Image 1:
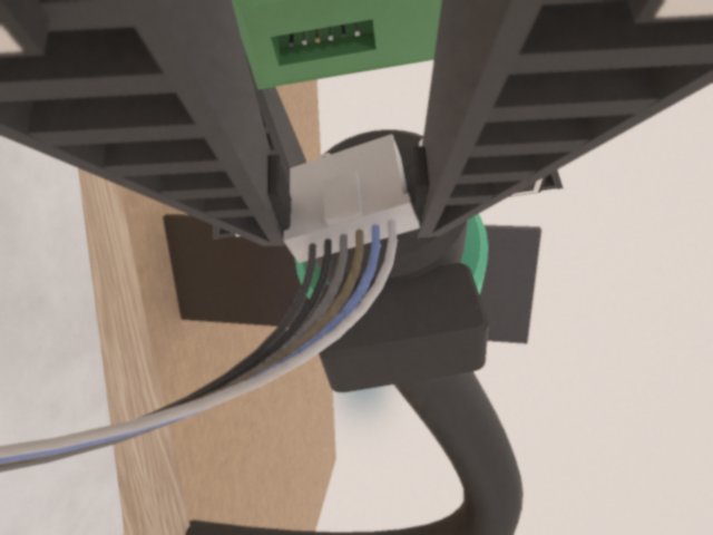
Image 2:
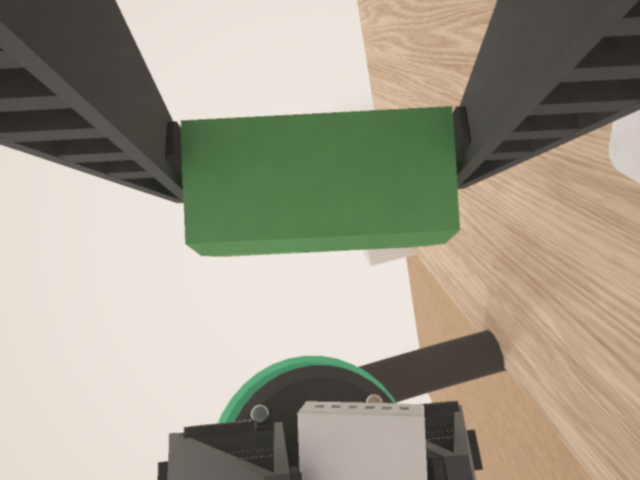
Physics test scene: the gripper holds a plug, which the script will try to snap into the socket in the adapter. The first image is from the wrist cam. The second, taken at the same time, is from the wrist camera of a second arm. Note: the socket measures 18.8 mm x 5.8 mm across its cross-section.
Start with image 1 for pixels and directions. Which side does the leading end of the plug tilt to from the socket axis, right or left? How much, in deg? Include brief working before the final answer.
Leading end at [345, 161]
10 mm back along its center line: [348, 202]
If it were straight, that would be at [348, 202]
The difference has a component of 0.7 px right
At about 6.37 px/mm, that's 0.7 / 6.37 = 0.1 mm
Its tail end leans asin(0.1 / 10) = 1° that way, so its leading end points left
Answer: left, 1 degree
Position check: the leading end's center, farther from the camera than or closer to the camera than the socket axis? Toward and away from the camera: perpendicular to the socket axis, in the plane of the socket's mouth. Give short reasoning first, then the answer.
Image 1: leading end at [345, 161], socket at [324, 43]
Image 2: leading end at [361, 407], socket at [357, 249]
Let g be the gap along the axis, d the offset away from image 1's camera, and s the offset to the right in image 1
s ≈ 2.6 mm
In image 1 it looks 18.5 mm out along the axis: 0.46 g + 0.89 d - 0.02 s = 18.5
In image 2 it looks 23.2 mm out along the axis: 1.0 g - 0.02 d = 23.2
Solving: g = 23.4 mm, d = 8.8 mm
Answer: farther
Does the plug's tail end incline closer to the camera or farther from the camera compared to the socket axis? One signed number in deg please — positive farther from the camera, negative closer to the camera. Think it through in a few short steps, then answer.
If it were straight, the plug would be seen about 39° from end-on
It's seen about 39° from end-on
Its tail end leans 39 - 39 = 0°
Answer: 0
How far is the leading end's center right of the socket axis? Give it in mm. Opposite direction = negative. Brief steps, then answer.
Leading end at [345, 161], socket at [324, 43]
Gap along the axis ≈ 23.4 mm
Pushed straight in, it lands at [340, 85]
Its miss has a component of 13.6 px right
Scale that way ≈ 5.24 px/mm
Offset = 13.6 / 5.24 = 2.6 mm
Answer: 2.6
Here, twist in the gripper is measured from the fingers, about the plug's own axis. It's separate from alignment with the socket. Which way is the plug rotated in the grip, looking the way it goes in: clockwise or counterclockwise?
counterclockwise
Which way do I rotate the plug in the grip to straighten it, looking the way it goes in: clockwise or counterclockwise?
clockwise
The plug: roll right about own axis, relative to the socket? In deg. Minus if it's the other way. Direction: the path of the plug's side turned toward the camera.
-11
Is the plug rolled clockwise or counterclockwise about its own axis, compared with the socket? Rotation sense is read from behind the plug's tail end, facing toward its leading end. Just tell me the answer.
counterclockwise
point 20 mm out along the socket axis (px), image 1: [326, 105]
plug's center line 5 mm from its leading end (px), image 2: [362, 441]
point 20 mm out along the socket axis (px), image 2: [364, 369]
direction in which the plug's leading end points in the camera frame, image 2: [-0.04, -1.00, 0.04]
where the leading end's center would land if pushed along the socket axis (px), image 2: [352, 248]
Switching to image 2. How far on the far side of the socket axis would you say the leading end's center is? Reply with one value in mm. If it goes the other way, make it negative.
-9.1
